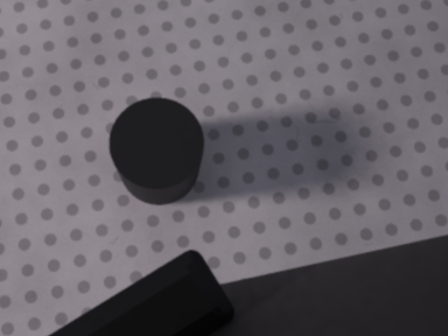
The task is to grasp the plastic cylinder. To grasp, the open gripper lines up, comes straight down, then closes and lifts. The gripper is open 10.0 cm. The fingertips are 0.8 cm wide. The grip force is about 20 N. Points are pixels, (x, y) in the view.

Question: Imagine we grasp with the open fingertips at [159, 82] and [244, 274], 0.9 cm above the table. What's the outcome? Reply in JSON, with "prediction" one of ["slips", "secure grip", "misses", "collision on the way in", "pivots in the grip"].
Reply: {"prediction": "slips"}
